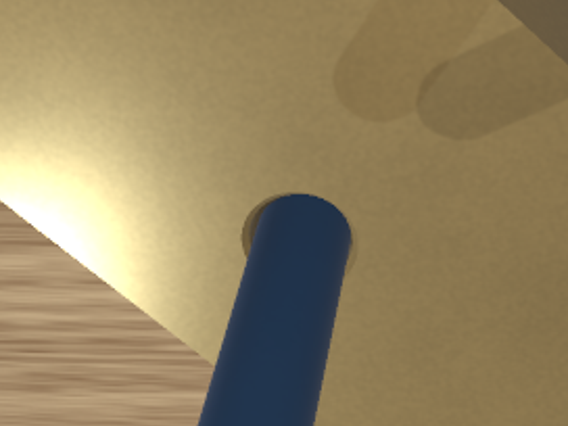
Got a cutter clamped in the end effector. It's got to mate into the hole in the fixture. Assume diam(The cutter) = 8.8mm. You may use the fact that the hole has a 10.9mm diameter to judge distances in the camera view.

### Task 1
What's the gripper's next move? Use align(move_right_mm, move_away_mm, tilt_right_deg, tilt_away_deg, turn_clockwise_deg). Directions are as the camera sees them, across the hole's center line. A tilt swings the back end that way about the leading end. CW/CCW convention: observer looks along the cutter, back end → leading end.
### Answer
align(-0.2, 9.4, 1, -1, 0)
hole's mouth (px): (299, 242)
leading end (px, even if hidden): (305, 228)
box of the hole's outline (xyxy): [248, 198, 351, 285]
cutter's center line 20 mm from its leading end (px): (271, 363)
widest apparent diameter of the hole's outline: 104 px
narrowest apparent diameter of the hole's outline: 86 px
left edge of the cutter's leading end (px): (269, 219)
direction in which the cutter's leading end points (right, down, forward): [0.12, -0.51, 0.85]
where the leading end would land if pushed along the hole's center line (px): (319, 167)
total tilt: 2°
